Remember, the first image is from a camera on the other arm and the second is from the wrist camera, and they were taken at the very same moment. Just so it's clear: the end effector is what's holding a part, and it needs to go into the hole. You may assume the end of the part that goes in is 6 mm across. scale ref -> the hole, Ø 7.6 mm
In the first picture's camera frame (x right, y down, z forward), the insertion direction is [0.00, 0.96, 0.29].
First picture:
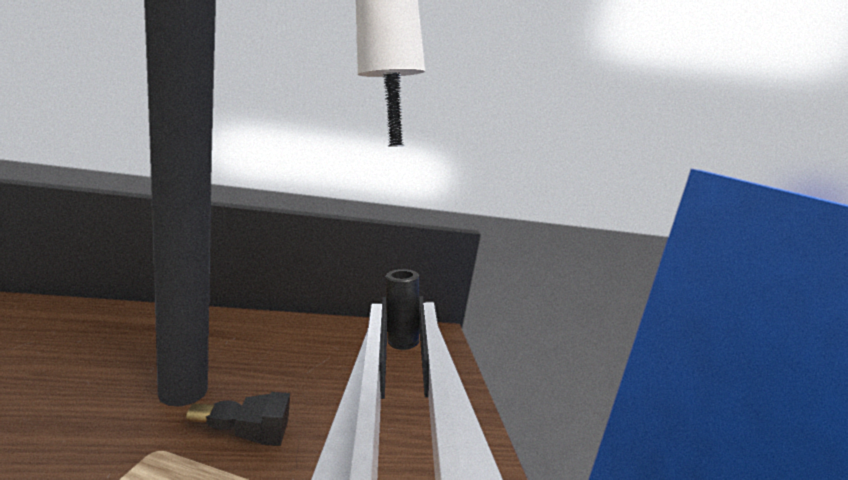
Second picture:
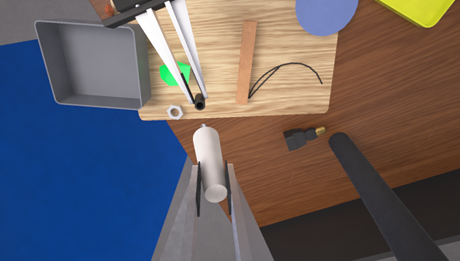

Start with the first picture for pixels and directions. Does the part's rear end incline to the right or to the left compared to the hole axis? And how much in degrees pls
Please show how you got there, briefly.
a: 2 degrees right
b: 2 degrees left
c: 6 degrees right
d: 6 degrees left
Leading end at [396, 146]
30 mm back along its center line: [389, 49]
If it were straight, that would be at [394, 48]
The difference has a component of 4.2 px to the left
At about 3.19 px/mm, that's 4.2 / 3.19 = 1.3 mm
Its rear end leans asin(1.3 / 30) = 2° that way, so its leading end points to the right
=> b
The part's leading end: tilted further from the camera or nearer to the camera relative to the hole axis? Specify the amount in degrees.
3 degrees nearer
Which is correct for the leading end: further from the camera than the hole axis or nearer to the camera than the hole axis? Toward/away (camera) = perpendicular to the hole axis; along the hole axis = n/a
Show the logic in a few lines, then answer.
The first picture: leading end at [396, 146], hole at [402, 274]
The second picture: leading end at [203, 126], hole at [199, 105]
Let g be the gap along the axis, d the offset away from the first picture's camera, and s the offset to the right in the first picture
s ≈ -1.2 mm
In the first picture it looks 42.5 mm out along the axis: 0.93 g + 0.36 d = 42.5
In the second picture it looks 19.0 mm out along the axis: 0.33 g + 0.87 d + 0.36 s = 19.0
Solving: g = 43.4 mm, d = 5.9 mm
=> Further
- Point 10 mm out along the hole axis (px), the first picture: [401, 247]
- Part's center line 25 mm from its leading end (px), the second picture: [206, 139]
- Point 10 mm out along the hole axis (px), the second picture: [199, 108]
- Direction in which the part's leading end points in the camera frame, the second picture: [-0.17, -0.44, 0.88]
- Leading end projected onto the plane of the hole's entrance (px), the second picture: [203, 109]
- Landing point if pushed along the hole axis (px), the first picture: [398, 268]
